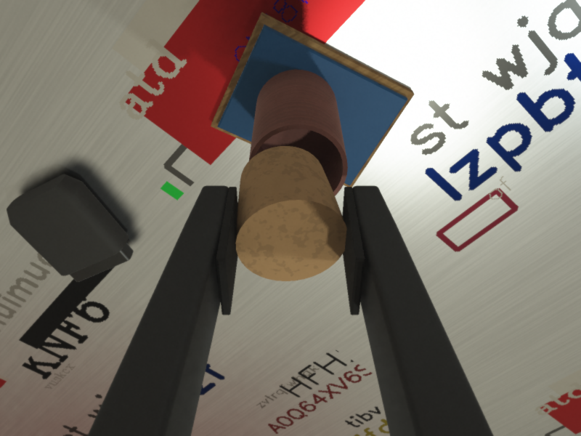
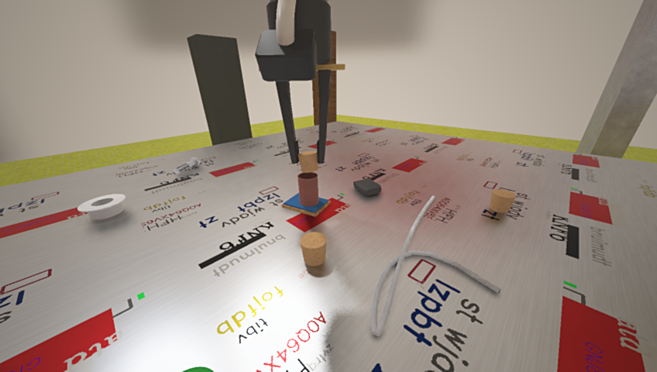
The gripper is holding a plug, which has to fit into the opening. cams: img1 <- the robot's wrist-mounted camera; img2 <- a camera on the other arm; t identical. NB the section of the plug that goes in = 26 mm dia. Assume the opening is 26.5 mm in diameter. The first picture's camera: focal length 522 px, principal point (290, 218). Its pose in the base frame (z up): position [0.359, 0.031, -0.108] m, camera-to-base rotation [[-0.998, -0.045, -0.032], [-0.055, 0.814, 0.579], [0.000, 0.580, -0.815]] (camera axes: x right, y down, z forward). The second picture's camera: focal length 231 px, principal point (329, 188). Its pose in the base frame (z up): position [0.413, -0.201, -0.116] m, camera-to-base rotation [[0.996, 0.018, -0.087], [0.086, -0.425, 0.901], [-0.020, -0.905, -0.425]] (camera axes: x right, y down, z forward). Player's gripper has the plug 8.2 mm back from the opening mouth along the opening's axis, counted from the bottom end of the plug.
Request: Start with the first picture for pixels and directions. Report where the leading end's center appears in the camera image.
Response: (282, 181)
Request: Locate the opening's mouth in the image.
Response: (297, 170)
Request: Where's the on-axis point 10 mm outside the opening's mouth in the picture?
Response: (298, 188)
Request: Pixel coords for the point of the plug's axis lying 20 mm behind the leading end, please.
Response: (290, 229)
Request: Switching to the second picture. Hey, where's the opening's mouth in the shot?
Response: (307, 175)
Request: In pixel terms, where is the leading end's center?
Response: (310, 170)
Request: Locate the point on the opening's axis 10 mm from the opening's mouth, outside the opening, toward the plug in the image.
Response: (307, 168)
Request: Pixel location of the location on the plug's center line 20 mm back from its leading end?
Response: (308, 156)
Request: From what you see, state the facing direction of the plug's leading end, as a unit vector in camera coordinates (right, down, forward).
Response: [0.13, 0.94, 0.32]
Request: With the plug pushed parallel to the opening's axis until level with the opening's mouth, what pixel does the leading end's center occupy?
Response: (310, 175)
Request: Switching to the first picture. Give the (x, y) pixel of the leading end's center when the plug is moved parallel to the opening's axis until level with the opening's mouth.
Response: (282, 166)
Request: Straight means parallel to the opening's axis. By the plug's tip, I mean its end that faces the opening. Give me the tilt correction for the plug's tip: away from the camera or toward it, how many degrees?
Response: Away from the camera, 6°
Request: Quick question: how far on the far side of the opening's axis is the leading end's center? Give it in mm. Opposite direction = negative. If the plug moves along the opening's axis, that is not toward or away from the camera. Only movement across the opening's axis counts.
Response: -1.1
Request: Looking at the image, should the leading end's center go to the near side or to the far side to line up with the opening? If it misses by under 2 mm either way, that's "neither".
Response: neither
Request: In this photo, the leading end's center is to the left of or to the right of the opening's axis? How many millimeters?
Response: left, 4.4 mm
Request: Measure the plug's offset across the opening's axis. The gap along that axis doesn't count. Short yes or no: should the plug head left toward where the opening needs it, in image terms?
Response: No
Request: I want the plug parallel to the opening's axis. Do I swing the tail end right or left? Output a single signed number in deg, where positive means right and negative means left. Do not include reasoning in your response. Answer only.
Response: -6
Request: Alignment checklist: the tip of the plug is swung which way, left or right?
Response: left
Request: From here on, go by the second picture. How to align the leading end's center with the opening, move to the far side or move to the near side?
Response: far side
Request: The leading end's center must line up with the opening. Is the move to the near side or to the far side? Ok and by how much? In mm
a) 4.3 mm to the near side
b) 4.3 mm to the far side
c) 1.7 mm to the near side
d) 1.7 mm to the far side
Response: d
